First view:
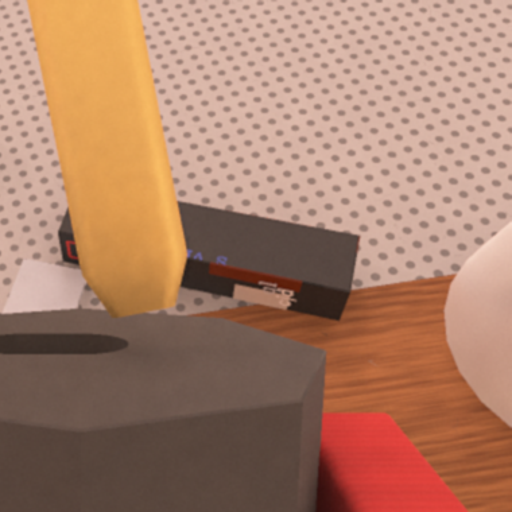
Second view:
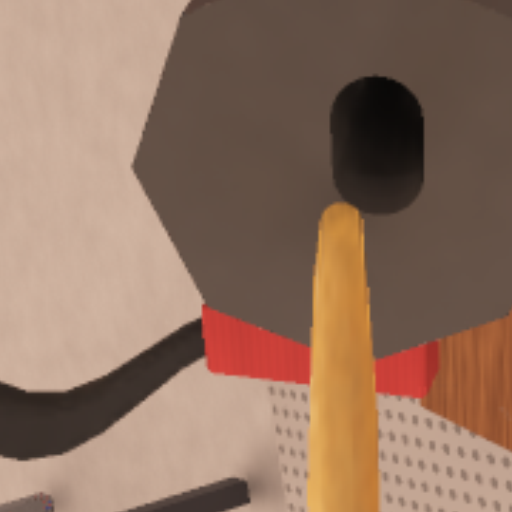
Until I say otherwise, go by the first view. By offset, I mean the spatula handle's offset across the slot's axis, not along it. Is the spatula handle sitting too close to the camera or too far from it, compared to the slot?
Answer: Too close
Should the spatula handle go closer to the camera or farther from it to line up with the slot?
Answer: Farther
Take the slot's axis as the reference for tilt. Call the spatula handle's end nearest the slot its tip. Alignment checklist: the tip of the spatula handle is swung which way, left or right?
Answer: right
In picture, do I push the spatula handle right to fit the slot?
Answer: No
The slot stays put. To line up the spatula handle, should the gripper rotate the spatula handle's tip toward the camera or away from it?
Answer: Rotate the tip 8° away from the camera.
